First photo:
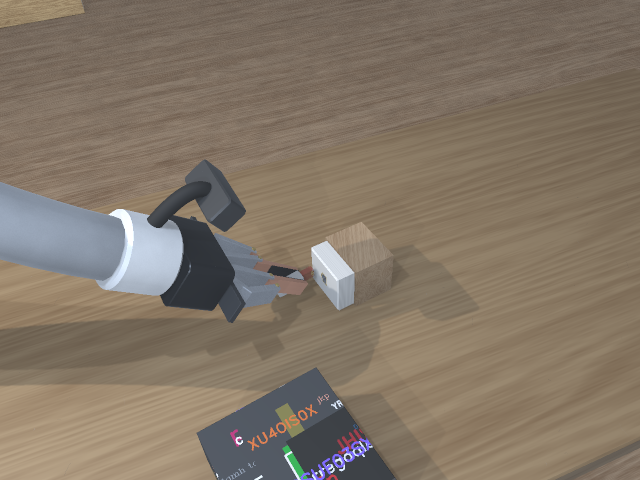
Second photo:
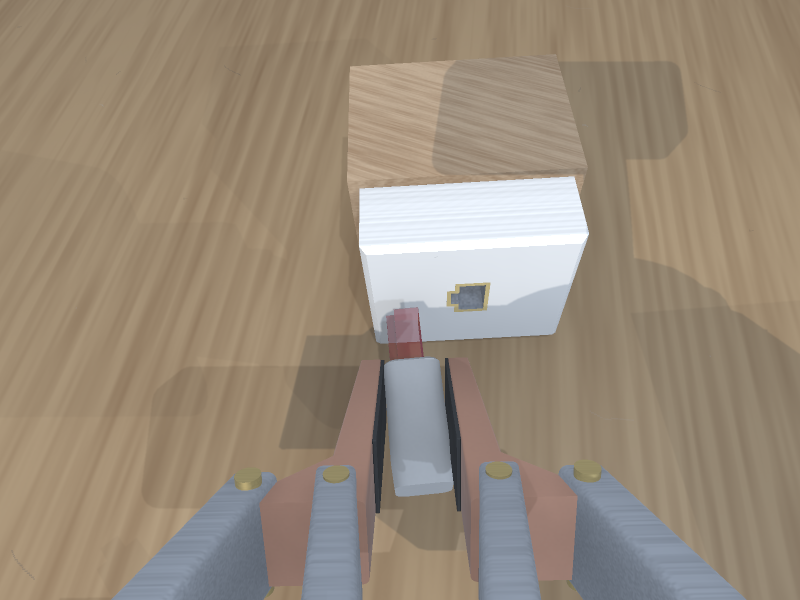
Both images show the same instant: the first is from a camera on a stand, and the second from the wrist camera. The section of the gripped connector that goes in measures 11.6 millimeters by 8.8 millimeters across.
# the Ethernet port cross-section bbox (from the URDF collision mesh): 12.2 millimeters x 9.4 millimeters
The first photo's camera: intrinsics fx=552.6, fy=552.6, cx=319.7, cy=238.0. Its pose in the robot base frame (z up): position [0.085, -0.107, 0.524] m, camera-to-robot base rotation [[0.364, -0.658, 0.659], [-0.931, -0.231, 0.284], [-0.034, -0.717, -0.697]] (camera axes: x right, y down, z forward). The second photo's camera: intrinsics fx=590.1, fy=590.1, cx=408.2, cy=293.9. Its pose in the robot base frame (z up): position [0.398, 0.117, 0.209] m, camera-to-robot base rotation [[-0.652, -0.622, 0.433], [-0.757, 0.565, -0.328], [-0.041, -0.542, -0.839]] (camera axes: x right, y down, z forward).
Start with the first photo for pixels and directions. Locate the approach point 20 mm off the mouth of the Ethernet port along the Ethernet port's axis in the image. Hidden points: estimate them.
(308, 286)

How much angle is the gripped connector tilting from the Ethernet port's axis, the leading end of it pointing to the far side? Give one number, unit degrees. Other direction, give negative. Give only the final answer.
-1

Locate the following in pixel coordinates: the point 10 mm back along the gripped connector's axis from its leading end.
(305, 275)

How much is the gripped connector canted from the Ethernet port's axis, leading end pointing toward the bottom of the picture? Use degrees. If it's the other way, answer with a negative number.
-5

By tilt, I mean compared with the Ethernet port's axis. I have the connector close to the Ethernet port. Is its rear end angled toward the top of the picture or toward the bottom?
Bottom

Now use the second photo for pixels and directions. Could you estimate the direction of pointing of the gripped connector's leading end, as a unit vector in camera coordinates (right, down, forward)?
[-0.09, -0.87, 0.49]

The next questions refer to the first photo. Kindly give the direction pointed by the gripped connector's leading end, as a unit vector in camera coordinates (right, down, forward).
[0.83, -0.45, 0.33]

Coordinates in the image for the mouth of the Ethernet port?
(324, 279)

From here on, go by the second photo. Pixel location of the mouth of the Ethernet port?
(471, 297)

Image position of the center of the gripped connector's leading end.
(406, 317)

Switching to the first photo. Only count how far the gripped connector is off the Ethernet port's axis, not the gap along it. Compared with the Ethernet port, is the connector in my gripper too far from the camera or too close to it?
It's too far from the camera.

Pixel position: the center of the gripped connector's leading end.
(312, 270)

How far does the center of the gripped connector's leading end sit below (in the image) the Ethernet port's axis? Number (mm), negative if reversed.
-14

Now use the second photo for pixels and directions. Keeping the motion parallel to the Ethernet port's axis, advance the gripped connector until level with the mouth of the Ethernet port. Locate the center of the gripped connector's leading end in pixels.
(405, 303)

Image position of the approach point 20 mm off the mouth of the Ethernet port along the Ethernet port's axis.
(479, 362)

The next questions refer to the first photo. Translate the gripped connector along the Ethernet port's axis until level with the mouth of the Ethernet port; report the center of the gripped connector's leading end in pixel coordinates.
(316, 269)

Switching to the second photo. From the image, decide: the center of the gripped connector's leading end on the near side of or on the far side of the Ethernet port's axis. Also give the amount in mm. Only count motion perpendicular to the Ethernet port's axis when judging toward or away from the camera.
0 mm
